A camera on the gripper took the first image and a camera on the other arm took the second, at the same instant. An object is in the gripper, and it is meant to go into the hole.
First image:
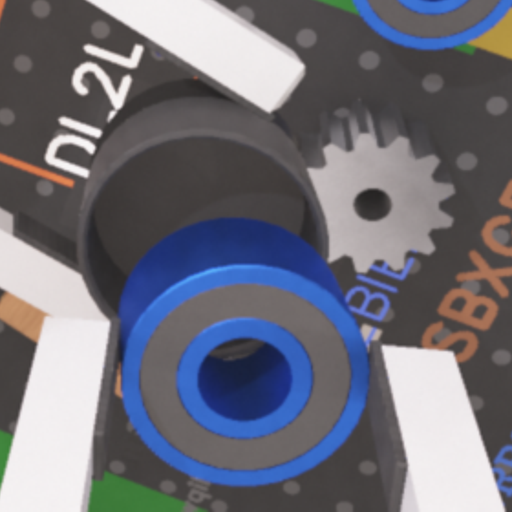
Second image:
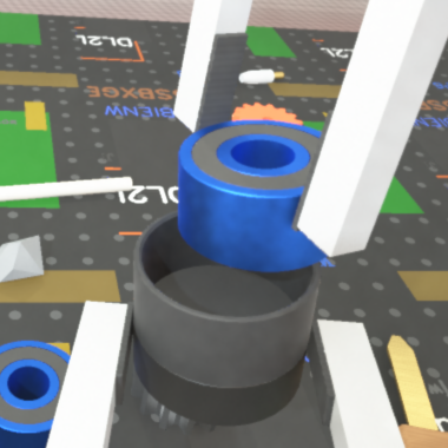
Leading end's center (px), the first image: (230,321)
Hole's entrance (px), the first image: (201,249)
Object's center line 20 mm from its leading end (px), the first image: (244,378)
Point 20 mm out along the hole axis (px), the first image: (205,298)
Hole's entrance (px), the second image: (225,255)
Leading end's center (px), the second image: (257,223)
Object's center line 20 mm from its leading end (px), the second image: (262,155)
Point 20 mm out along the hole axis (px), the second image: (232,188)
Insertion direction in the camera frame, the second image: [0.03, 0.85, 0.53]
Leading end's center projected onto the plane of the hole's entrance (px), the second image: (256,228)
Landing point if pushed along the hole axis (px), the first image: (229,316)
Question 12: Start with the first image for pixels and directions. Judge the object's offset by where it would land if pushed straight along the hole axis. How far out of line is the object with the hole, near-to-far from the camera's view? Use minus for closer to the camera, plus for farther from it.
+14.0 mm
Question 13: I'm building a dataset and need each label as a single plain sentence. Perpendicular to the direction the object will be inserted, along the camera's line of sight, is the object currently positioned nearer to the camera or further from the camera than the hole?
It is positioned further from the camera.
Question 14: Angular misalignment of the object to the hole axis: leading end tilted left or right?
Left
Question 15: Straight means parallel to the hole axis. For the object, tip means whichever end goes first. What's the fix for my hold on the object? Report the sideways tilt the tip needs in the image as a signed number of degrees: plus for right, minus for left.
3°
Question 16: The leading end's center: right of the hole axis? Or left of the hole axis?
Right
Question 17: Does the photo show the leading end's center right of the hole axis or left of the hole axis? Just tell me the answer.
Right
